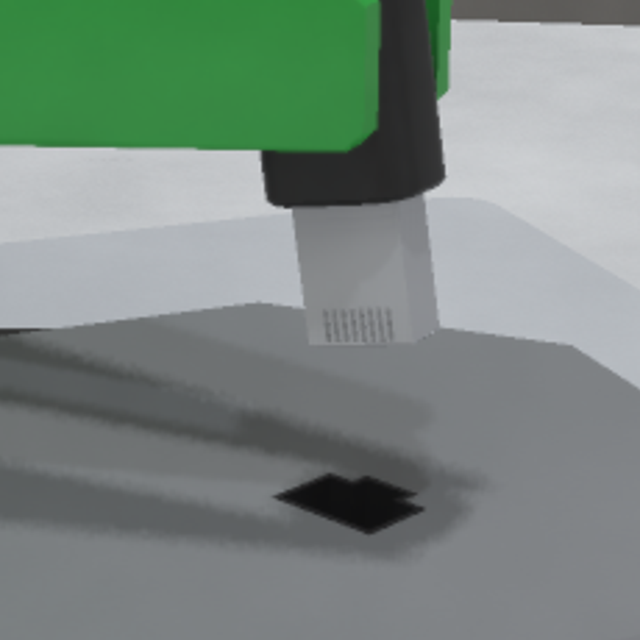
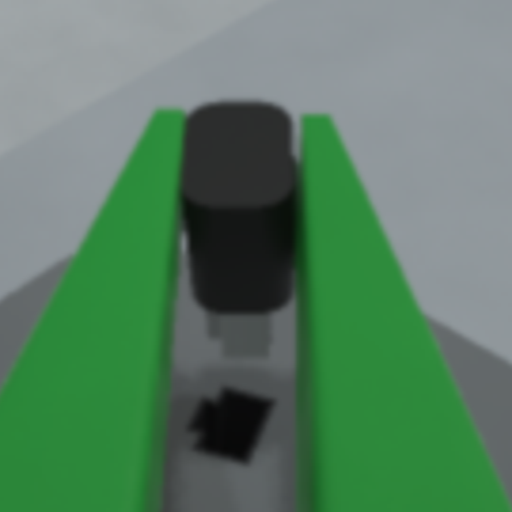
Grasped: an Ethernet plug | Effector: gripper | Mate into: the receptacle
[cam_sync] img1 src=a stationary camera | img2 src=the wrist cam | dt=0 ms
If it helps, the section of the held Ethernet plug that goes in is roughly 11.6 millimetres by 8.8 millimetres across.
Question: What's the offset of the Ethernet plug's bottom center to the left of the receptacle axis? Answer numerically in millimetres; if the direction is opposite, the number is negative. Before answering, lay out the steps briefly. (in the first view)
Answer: Bottom at [375, 338], receptacle at [349, 503]
Gap along the axis ≈ 19.2 mm
Pushed straight in, it lands at [370, 512]
Its miss has a component of 21.5 px to the right
Scale that way ≈ 9.63 px/mm
Offset = 21.5 / 9.63 = 2.2 mm
So: -2.2
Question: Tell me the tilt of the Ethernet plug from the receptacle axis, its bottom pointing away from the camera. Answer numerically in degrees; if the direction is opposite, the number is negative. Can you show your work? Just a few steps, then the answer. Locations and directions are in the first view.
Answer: Bottom at [375, 338]
10 mm back along its center line: [363, 242]
If it were straight, that would be at [377, 245]
The difference has a component of 3.9 px further from the camera
At about 3.0 px/mm, that's 3.9 / 3.0 = 1.3 mm
Its top leans asin(1.3 / 10) = 7° that way, so its bottom points nearer to the camera
So: -7
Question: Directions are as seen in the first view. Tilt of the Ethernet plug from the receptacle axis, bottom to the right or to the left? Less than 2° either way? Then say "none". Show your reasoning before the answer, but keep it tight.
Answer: Bottom at [375, 338]
10 mm back along its center line: [363, 242]
If it were straight, that would be at [377, 245]
The difference has a component of 14.3 px to the left
At about 9.99 px/mm, that's 14.3 / 9.99 = 1.4 mm
Its top leans asin(1.4 / 10) = 8° that way, so its bottom points to the right
So: right
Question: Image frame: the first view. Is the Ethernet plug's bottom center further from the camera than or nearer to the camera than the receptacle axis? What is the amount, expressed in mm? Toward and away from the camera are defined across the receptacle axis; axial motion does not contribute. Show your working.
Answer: The first view: bottom at [375, 338], receptacle at [349, 503]
The second view: bottom at [247, 325], receptacle at [235, 425]
Let g be the gap along the axis, d the offset away from the first view's camera, and s the offset to the right in the first view
s ≈ 2.2 mm
In the first view it looks 16.7 mm out along the axis: 0.91 g + 0.4 d = 16.7
In the second view it looks 1.1 mm across the axis (right is positive): -0.91 d - 0.42 s = 1.1
Solving: g = 19.3 mm, d = -2.2 mm
So: nearer, 2.2 mm
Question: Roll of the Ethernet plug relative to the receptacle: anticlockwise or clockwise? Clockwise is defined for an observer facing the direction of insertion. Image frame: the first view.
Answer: anticlockwise
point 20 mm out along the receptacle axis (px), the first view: [353, 323]
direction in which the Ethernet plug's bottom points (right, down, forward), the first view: [0.10, 0.98, 0.18]
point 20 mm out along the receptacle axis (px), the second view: [238, 336]
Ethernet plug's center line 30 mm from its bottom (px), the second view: [239, 194]
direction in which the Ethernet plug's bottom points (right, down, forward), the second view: [0.03, 0.75, 0.67]
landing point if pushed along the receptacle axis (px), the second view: [243, 410]
